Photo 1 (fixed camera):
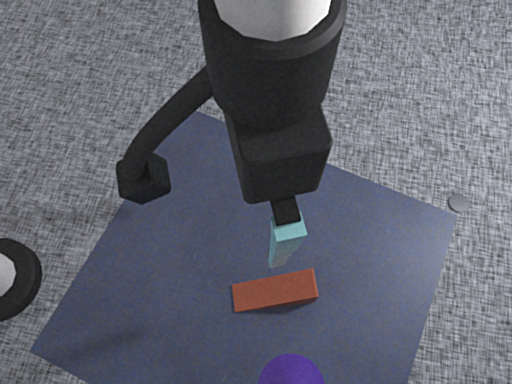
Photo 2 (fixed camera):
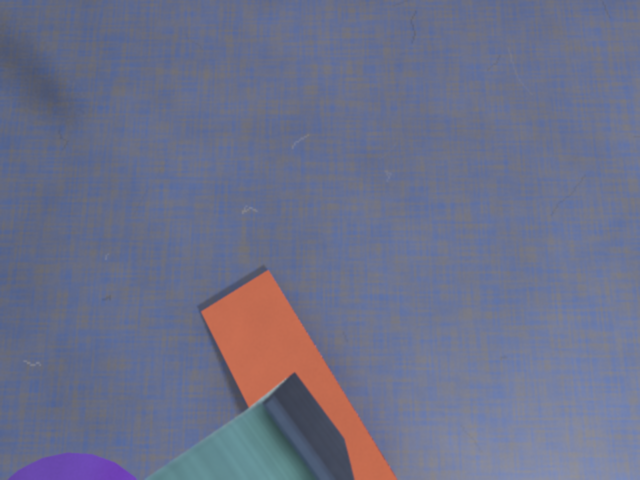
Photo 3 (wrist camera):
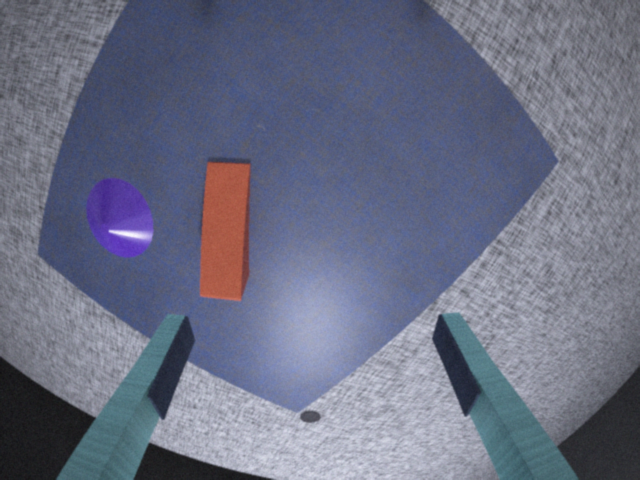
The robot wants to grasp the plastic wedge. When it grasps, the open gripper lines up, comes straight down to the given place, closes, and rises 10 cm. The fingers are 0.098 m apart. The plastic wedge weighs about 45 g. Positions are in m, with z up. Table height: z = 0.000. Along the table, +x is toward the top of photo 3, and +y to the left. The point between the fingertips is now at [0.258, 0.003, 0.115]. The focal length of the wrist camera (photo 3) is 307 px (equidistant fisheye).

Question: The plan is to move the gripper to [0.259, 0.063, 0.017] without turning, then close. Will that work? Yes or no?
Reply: Yes

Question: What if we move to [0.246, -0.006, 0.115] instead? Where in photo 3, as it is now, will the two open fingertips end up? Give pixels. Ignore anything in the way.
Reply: [219, 351] and [448, 346]

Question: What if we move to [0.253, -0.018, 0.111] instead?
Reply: [245, 334] and [472, 325]

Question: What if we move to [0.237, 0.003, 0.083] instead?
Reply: [219, 319] and [407, 318]

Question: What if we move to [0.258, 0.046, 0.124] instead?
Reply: [101, 332] and [332, 348]
